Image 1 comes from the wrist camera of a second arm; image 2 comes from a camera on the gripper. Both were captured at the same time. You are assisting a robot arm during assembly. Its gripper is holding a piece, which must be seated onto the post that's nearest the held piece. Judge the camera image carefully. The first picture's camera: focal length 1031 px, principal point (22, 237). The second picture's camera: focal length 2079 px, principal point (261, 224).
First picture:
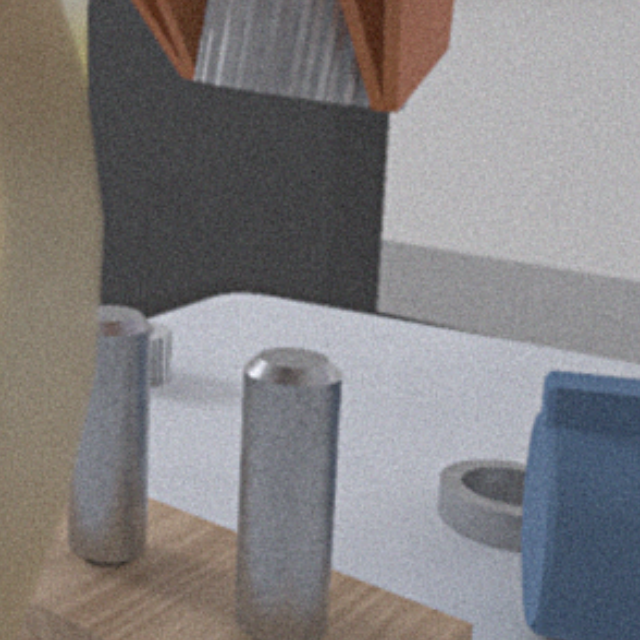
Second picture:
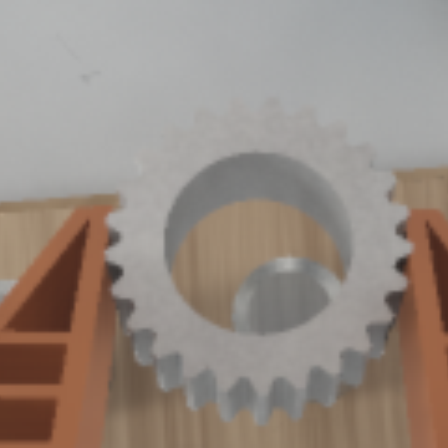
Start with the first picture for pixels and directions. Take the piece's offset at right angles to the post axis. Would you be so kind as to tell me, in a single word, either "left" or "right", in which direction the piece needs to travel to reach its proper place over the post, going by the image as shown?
right
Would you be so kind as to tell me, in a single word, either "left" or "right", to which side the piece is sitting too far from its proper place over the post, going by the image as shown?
left
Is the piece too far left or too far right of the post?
left
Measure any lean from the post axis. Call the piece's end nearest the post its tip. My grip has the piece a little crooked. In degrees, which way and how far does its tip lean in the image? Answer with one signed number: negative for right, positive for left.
8°
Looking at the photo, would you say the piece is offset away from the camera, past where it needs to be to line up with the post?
No
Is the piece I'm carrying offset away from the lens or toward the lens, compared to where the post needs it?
It's offset toward the lens.
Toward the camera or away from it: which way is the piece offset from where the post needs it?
Toward
